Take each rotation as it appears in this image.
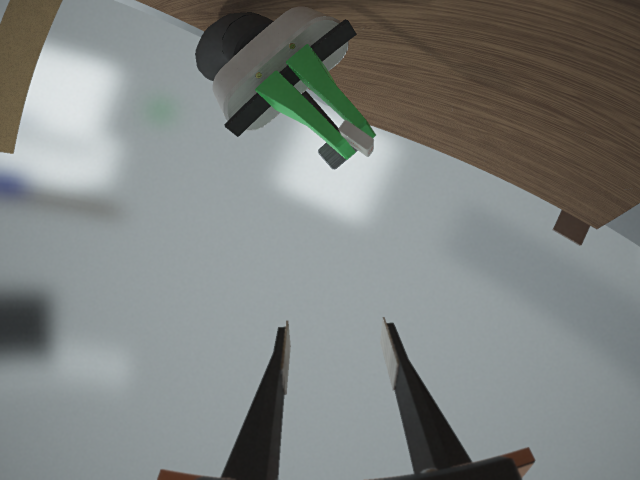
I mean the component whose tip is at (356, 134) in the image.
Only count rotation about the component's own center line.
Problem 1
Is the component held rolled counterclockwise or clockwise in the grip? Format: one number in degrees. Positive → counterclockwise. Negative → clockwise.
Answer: 13
